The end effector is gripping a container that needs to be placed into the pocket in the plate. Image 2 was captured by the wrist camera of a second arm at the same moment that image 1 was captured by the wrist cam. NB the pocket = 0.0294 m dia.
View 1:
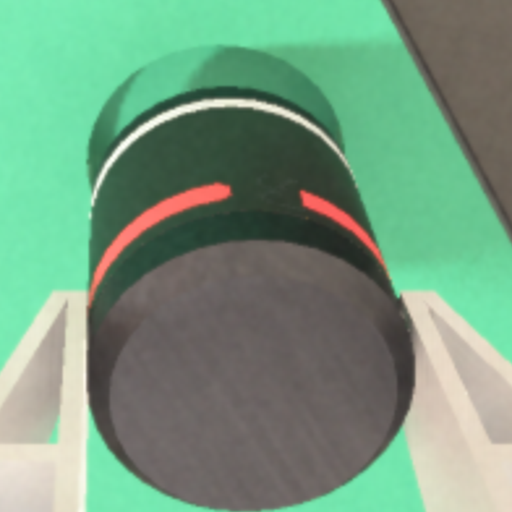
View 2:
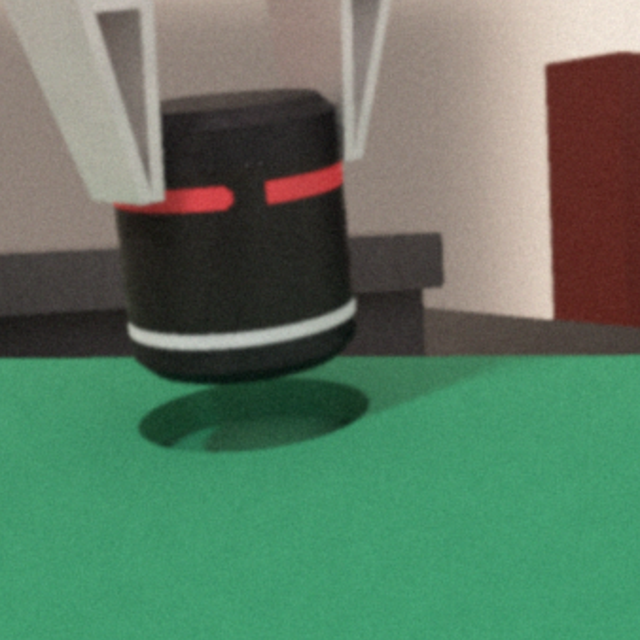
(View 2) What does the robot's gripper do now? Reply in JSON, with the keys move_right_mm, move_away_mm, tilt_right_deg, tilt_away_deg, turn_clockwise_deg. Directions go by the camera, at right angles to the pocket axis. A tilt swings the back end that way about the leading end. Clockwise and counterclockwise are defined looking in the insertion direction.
{"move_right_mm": 0.1, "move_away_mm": -0.2, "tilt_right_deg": 0, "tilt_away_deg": 0, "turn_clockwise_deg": 0}
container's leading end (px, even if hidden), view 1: (221, 195)
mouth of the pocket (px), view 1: (215, 162)
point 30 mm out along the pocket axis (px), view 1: (241, 328)
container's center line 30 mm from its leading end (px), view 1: (250, 379)
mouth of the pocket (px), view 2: (254, 412)
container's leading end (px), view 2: (247, 356)
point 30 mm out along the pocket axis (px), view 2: (229, 179)
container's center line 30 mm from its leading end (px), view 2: (221, 120)
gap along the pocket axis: 7.4 mm
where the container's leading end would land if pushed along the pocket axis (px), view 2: (253, 412)
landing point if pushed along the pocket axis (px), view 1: (215, 160)
